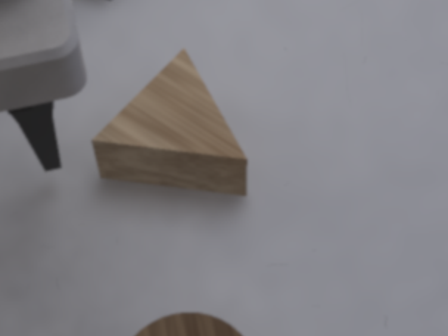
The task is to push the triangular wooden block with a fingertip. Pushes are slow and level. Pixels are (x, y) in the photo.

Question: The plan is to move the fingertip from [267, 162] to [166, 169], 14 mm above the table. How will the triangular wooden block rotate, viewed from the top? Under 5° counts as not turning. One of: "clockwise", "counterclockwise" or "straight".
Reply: clockwise
